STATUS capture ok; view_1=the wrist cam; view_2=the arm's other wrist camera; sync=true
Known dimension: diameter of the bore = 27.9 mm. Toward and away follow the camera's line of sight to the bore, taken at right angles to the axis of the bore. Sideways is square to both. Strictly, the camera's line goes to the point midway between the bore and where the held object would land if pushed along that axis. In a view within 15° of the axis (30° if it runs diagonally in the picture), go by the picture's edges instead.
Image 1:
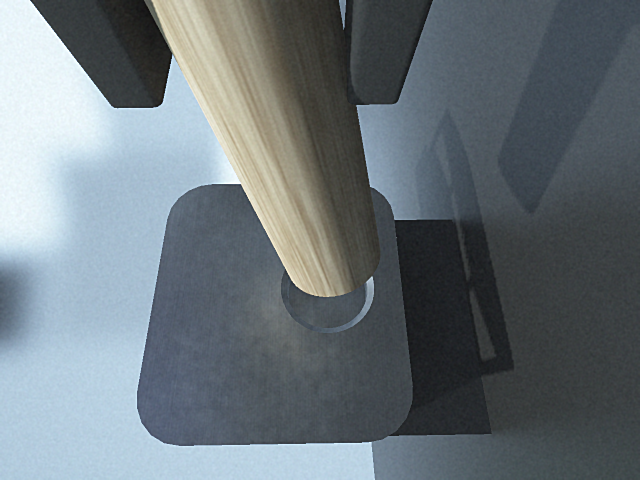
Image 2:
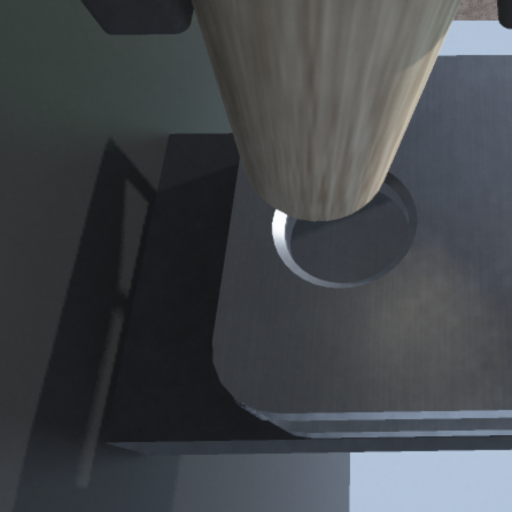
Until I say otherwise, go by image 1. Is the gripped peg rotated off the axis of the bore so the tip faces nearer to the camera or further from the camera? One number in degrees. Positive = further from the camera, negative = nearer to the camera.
-14
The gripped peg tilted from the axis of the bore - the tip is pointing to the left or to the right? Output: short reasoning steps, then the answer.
Tip at x=332, y=255
50 mm back along its center line: x=272, y=78
If it were straight, that would be at x=344, y=123
The difference has a component of 79.9 px to the left
At about 6.28 px/mm, that's 79.9 / 6.28 = 12.7 mm
Its tail end leans asin(12.7 / 50) = 15° that way, so its tip points to the right
So: Right
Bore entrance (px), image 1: x=327, y=286
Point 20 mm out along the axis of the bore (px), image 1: x=329, y=264
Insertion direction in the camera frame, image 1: [0.00, 0.40, 0.92]
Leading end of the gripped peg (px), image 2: x=316, y=150
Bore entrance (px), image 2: x=345, y=221
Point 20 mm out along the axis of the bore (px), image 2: x=328, y=171
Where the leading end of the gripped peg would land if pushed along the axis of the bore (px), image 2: x=341, y=221
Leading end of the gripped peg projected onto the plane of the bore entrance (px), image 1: x=329, y=286
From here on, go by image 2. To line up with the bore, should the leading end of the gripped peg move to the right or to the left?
Right
